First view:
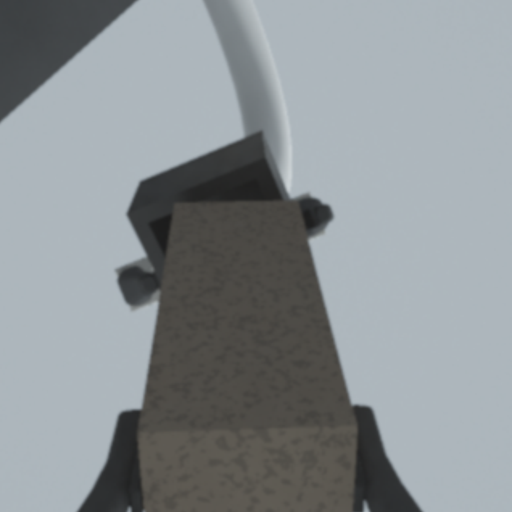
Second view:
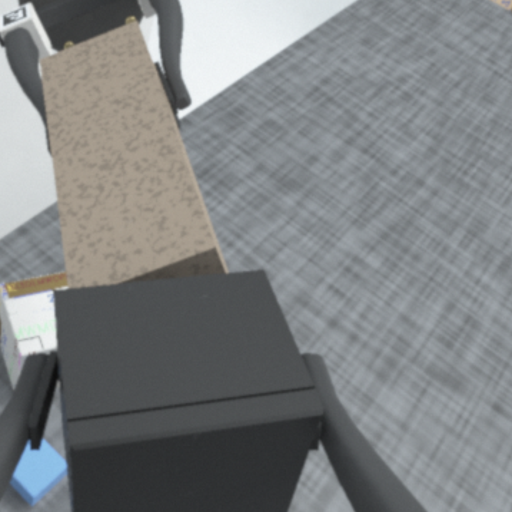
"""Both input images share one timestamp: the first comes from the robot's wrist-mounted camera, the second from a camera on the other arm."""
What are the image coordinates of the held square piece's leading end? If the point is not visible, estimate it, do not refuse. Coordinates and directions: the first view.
(237, 258)

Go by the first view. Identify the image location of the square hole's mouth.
(225, 251)

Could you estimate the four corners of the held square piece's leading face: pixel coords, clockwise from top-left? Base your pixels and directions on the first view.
(174, 202), (298, 200), (296, 309), (180, 312)

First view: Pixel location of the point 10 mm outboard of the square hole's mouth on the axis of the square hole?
(224, 262)

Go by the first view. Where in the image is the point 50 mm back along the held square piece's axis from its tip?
(241, 331)

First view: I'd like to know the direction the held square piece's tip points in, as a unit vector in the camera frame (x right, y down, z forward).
[-0.04, -0.42, 0.91]

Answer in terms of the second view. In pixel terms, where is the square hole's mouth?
(156, 349)

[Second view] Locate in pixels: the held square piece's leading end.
(165, 318)

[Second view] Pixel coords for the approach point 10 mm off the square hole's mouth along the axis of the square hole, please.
(149, 321)

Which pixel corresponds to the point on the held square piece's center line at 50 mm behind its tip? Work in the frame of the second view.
(136, 199)

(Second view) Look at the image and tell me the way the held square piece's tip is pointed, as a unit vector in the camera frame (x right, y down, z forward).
[0.20, 0.69, -0.70]

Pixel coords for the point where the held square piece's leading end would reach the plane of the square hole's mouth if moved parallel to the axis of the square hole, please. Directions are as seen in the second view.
(173, 347)

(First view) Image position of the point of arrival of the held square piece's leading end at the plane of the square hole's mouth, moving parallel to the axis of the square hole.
(237, 247)

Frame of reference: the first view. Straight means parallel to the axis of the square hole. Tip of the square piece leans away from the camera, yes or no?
No

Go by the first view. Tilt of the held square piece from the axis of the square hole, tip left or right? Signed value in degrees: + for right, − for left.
-1

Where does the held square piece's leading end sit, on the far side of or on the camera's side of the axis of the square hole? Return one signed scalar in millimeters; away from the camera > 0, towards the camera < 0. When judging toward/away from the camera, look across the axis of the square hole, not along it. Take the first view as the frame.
-1.9

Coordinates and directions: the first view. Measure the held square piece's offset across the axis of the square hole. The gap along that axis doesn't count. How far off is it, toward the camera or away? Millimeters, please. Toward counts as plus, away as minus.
+1.9 mm

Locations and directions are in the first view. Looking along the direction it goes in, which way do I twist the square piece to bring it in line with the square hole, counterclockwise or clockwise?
Twist it 22° counterclockwise.

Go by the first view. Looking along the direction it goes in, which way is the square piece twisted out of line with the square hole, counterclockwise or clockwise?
It's twisted 22° clockwise out of line.

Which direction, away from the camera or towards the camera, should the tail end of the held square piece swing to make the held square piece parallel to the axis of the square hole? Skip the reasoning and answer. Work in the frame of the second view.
Away

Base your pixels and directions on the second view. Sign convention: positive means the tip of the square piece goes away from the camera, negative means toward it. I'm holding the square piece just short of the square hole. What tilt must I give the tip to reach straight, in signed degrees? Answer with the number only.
-2
